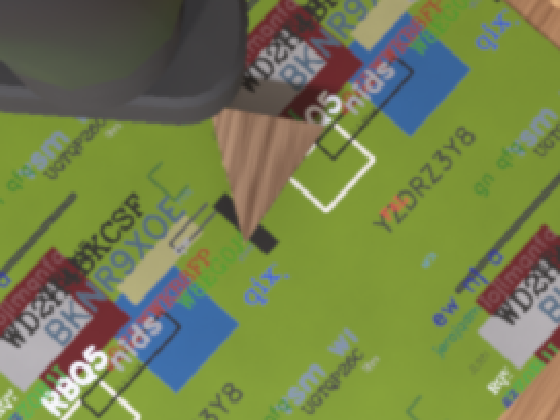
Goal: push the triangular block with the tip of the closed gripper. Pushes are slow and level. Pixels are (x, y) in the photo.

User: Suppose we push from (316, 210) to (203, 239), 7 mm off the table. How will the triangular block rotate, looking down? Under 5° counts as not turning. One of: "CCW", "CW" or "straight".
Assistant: CW
